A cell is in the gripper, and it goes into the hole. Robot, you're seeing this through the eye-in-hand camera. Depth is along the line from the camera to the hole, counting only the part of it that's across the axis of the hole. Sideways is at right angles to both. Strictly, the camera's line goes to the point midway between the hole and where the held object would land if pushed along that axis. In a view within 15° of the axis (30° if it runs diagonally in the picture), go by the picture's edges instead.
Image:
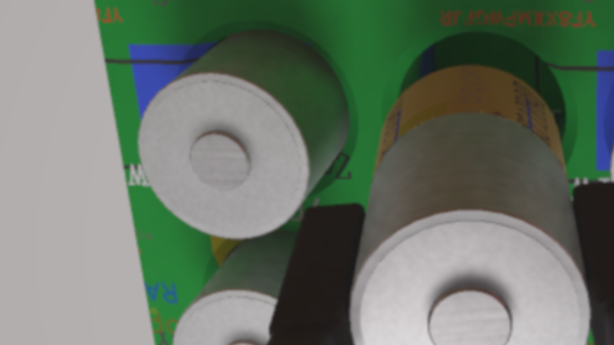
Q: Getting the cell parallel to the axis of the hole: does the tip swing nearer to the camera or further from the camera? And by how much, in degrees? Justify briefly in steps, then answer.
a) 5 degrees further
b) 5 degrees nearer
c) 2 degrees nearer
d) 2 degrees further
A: Tip at (470, 151)
50 mm back along its center line: (469, 320)
If it were straight, that would be at (388, 321)
The difference has a component of 32.7 px nearer to the camera
At about 7.95 px/mm, that's 32.7 / 7.95 = 4.1 mm
Its back end leans asin(4.1 / 50) = 5° that way, so its tip points further from the camera
=> b
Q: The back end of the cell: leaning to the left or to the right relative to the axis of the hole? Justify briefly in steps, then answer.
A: Tip at (470, 151)
50 mm back along its center line: (469, 320)
If it were straight, that would be at (388, 321)
The difference has a component of 72.8 px to the right
At about 9.34 px/mm, that's 72.8 / 9.34 = 7.8 mm
Its back end leans asin(7.8 / 50) = 9° that way, so its tip points to the left
=> right
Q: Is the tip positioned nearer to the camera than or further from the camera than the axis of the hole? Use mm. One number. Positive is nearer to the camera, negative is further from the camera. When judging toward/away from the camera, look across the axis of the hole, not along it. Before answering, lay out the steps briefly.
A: Tip at (470, 151), hole at (478, 119)
Gap along the axis ≈ 13.5 mm
Pushed straight in, it lands at (485, 119)
Its miss has a component of 2.9 px nearer to the camera
Scale that way ≈ 6.05 px/mm
Offset = 2.9 / 6.05 = 0.5 mm
=> +0.5
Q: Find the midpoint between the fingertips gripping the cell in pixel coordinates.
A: (470, 223)
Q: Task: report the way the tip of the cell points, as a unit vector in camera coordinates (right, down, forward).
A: [0.00, -0.43, 0.90]
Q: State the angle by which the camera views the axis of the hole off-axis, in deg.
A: 22
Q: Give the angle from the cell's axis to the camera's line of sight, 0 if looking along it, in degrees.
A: 21
